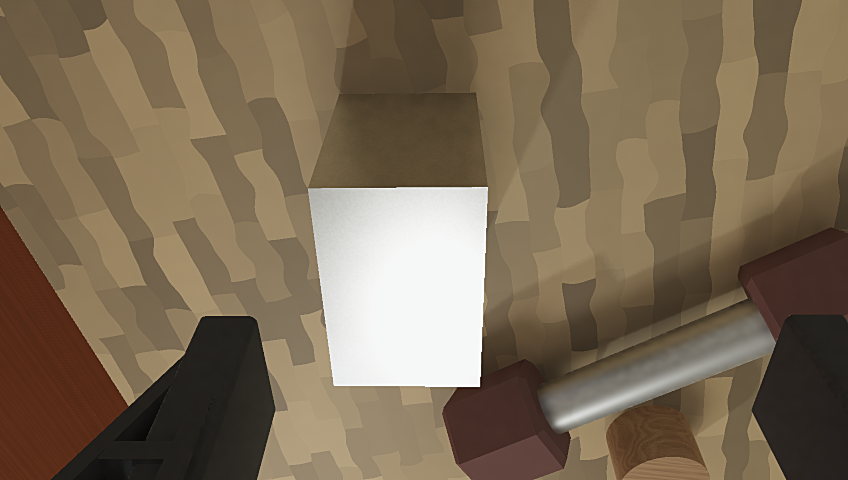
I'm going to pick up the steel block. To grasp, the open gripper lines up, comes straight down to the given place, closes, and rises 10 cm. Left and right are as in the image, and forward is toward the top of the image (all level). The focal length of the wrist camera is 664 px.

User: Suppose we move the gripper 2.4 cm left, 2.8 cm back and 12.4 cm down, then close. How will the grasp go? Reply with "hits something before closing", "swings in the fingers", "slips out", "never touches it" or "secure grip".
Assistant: swings in the fingers

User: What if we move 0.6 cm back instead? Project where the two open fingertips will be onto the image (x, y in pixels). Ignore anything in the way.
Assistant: (272, 393) and (754, 393)
